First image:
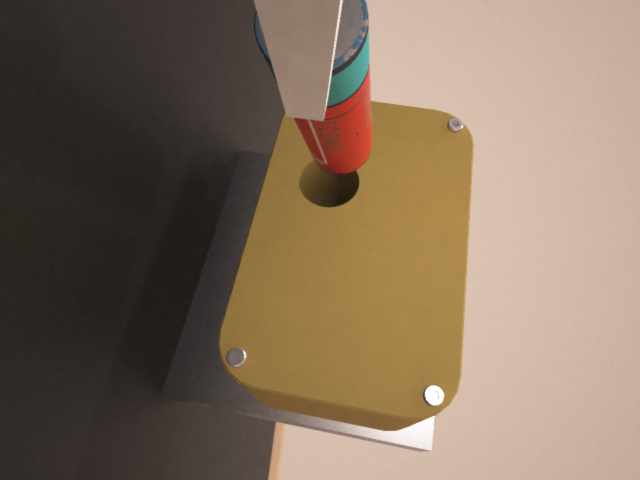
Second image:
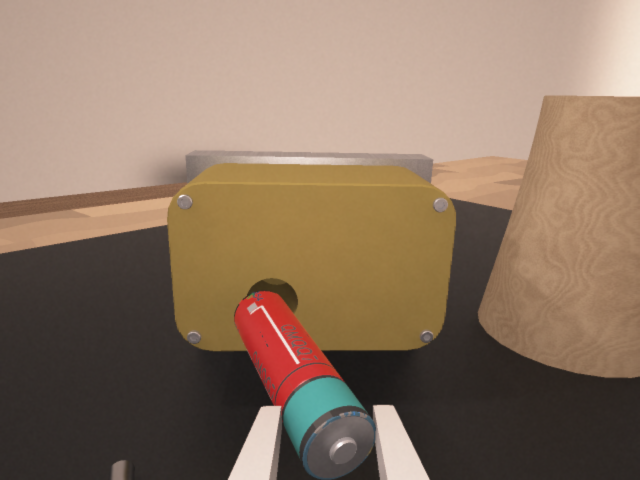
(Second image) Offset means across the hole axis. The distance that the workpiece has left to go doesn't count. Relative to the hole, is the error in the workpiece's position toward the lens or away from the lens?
Toward the lens
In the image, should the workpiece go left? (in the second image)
No
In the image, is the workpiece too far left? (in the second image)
Yes
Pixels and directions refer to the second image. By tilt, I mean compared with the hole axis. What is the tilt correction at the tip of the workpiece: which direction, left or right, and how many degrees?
Right, 21°
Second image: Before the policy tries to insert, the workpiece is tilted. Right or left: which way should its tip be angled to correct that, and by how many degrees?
Right, 21 degrees
